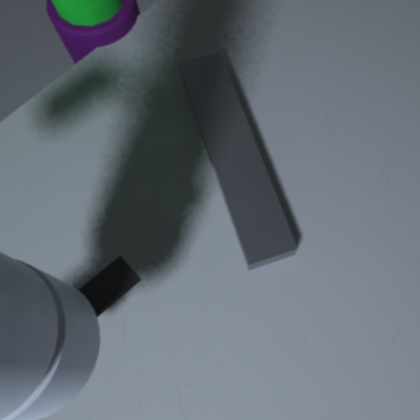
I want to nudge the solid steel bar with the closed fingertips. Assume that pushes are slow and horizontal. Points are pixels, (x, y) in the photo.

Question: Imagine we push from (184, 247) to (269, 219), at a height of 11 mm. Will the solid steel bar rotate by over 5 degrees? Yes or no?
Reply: Yes
